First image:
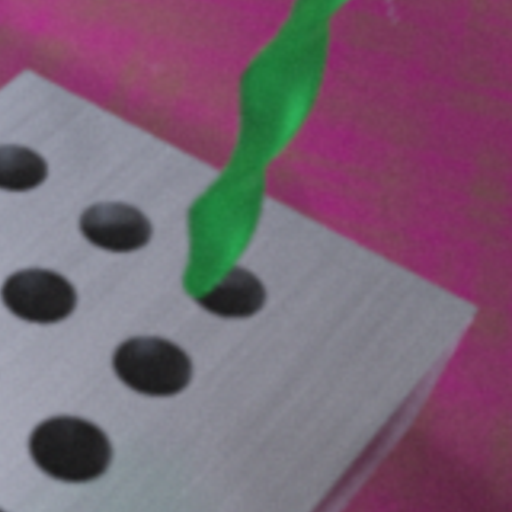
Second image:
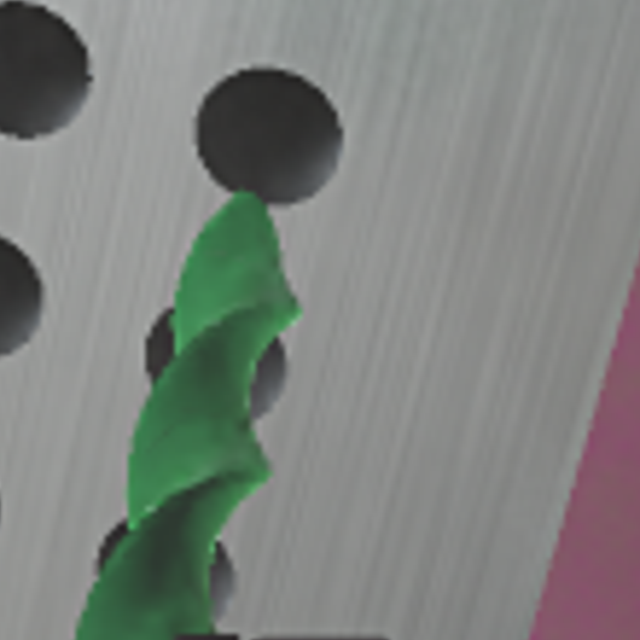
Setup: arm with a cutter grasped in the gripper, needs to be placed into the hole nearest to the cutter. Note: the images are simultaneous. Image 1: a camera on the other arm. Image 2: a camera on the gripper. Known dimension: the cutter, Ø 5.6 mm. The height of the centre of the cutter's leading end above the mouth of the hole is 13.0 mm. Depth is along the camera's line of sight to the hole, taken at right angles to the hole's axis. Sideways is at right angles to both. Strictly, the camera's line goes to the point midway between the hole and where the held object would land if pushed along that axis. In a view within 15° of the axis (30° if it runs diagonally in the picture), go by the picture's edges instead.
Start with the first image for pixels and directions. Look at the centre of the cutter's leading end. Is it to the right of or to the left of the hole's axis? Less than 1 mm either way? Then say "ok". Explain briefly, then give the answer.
Leading end at (198, 274), hole at (152, 365)
Gap along the axis ≈ 13.0 mm
Pushed straight in, it lands at (166, 371)
Its miss has a component of 14.7 px right
Scale that way ≈ 11.15 px/mm
Offset = 14.7 / 11.15 = 1.3 mm
Final answer: Right
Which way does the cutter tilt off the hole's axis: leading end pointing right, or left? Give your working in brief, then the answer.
Leading end at (198, 274)
20 mm back along its center line: (274, 96)
If it were straight, that would be at (259, 89)
The difference has a component of 16.6 px right
At about 14.1 px/mm, that's 16.6 / 14.1 = 1.2 mm
Its rear end leans asin(1.2 / 20) = 3° that way, so its leading end points left
Final answer: Left
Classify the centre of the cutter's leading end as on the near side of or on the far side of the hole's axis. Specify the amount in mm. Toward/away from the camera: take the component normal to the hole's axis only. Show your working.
The first image: leading end at (198, 274), hole at (152, 365)
The second image: leading end at (252, 246), hole at (268, 137)
Let g be the gap along the axis, d the offset away from the first image's camera, and s the offset to the right in the first image
s ≈ 1.3 mm
In the first image it looks 8.5 mm out along the axis: 0.67 g + 0.75 d - 0.01 s = 8.5
In the second image it looks 4.9 mm out along the axis: 0.41 g - 0.8 d - 0.44 s = 4.9
Solving: g = 12.9 mm, d = -0.2 mm
Final answer: 0.2 mm to the near side
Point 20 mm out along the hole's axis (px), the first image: (201, 210)
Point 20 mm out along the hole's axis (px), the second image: (196, 310)
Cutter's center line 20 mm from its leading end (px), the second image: (200, 462)
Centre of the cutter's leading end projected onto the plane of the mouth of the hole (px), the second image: (294, 139)
